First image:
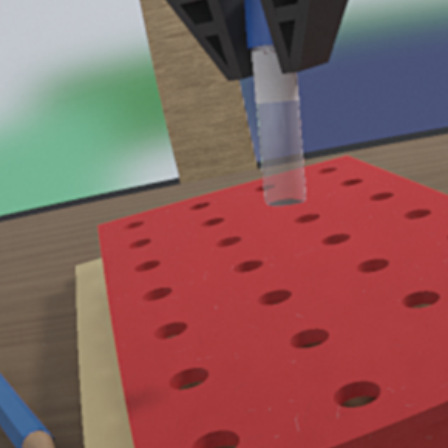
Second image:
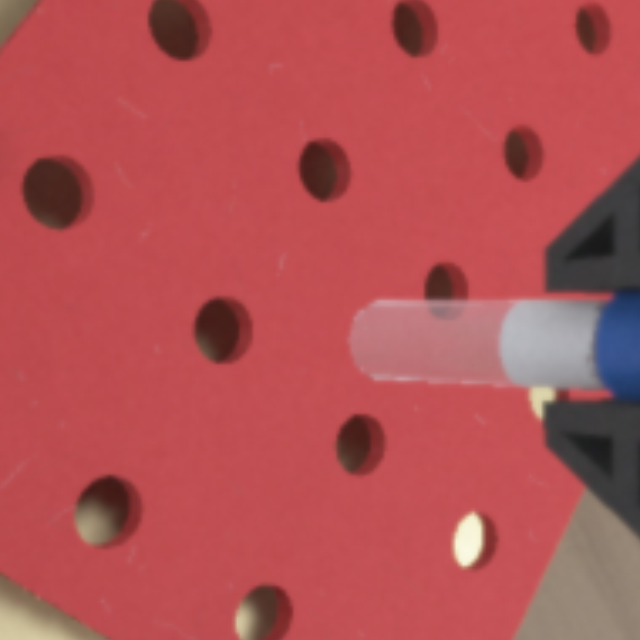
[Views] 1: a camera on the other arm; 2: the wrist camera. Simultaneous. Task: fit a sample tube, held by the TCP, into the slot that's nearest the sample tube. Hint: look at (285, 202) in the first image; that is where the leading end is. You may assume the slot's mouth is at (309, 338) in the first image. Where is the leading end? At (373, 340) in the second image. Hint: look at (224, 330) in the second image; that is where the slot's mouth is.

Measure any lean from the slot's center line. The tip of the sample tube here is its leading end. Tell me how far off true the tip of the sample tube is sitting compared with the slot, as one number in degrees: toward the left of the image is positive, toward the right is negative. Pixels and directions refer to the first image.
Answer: 7°

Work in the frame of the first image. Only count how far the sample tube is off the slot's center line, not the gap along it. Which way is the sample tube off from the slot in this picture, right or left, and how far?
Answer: Right, 2 mm

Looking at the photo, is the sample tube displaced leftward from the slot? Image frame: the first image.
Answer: No

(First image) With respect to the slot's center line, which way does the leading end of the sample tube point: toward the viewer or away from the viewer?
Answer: toward

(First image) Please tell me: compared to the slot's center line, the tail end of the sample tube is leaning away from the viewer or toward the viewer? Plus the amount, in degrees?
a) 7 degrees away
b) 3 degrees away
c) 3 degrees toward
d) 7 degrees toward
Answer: a
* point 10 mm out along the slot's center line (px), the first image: (299, 297)
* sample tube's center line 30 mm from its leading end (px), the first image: (274, 55)
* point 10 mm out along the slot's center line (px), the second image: (264, 329)
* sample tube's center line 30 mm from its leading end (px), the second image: (607, 345)
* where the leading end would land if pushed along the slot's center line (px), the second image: (228, 340)
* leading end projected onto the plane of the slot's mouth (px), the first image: (316, 337)

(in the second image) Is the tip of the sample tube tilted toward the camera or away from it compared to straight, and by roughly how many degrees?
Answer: Toward the camera, 10°

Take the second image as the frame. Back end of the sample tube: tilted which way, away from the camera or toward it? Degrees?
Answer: Away from the camera, 10°
